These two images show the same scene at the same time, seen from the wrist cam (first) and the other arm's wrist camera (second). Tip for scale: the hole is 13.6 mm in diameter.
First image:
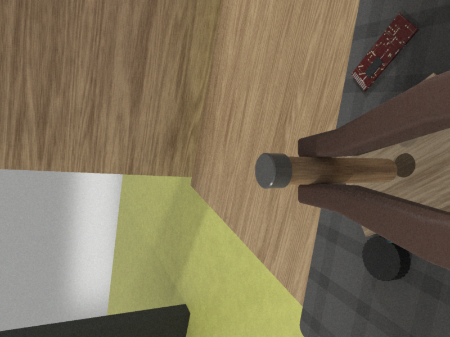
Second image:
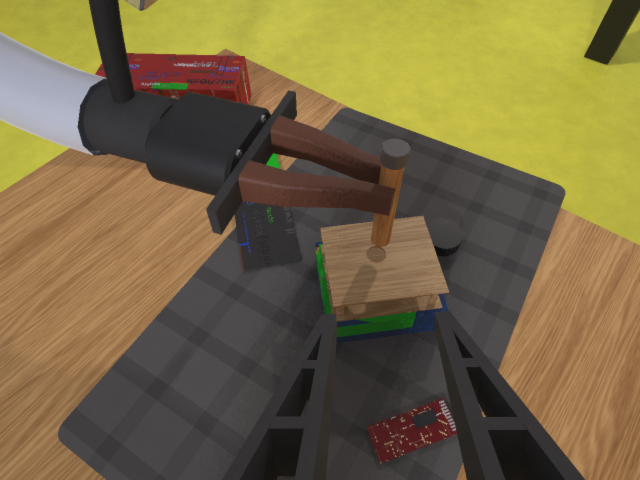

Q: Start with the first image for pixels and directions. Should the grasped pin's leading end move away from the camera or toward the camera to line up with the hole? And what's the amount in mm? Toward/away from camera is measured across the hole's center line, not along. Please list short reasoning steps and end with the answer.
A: The first image: tip at (386,170), hole at (403,165)
The second image: tip at (380,239), hole at (376,254)
Let g be the gap along the axis, d the offset away from the first image's camera, and s the offset downward in the first image
s ≈ 3.6 mm
In the first image it looks 7.6 mm out along the axis: 0.56 g + 0.83 d - 0.01 s = 7.6
In the second image it looks 10.2 mm out along the axis: 0.56 g - 0.19 d + 0.81 s = 10.2
Solving: g = 13.1 mm, d = 0.3 mm
Answer: Toward, 0.3 mm
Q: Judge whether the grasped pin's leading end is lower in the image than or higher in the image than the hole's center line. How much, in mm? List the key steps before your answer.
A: Tip at (386,170), hole at (403,165)
Gap along the axis ≈ 13.2 mm
Pushed straight in, it lands at (402,171)
Its miss has a component of 6.5 px down in the image
Scale that way ≈ 1.81 px/mm
Offset = 6.5 / 1.81 = 3.6 mm
Answer: Lower, 3.6 mm
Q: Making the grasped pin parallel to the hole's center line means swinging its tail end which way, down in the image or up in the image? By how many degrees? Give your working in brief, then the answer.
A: Tip at (386,170)
50 mm back along its center line: (314,170)
If it were straight, that would be at (314,165)
The difference has a component of 5.6 px down in the image
At about 2.16 px/mm, that's 5.6 / 2.16 = 2.6 mm
Its tail end leans asin(2.6 / 50) = 3° that way, so its tip points up in the image
Answer: Up, 3°
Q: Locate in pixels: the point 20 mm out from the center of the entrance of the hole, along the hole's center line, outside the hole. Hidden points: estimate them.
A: (379,163)
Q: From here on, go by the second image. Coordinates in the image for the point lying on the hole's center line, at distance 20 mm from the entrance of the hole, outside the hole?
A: (378,237)
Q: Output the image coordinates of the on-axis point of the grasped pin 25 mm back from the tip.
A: (384,214)
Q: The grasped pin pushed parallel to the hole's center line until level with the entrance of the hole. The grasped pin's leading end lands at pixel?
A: (378,250)
